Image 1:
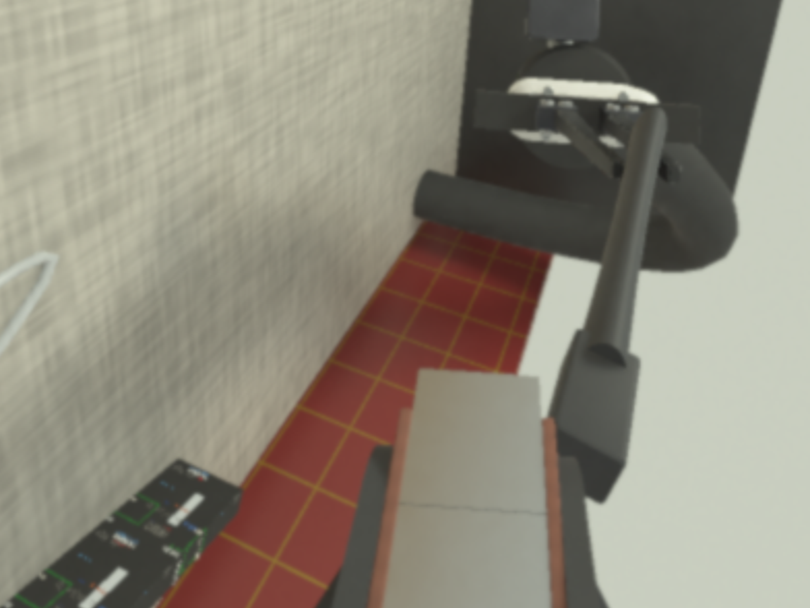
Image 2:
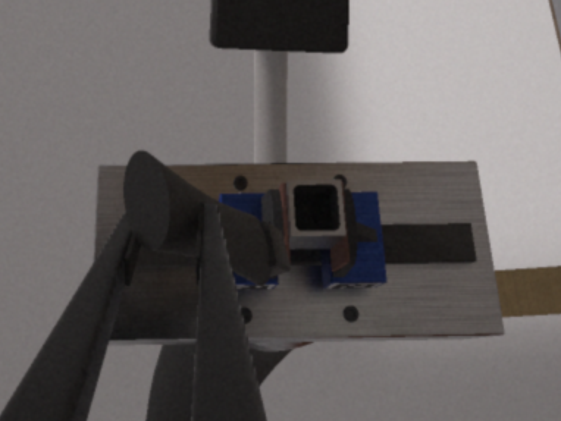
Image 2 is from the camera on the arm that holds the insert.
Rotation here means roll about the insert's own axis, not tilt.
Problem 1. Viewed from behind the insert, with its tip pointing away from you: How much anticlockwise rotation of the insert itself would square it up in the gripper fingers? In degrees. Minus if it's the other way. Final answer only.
-11

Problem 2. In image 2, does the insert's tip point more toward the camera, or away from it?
away

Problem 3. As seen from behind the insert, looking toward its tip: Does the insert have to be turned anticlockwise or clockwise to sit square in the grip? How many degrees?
clockwise, 11°

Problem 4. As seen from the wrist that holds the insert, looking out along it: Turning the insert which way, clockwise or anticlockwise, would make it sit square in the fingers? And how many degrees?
clockwise, 11°

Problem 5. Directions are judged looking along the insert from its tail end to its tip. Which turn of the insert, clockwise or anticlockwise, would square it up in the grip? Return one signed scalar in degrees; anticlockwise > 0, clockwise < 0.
-11
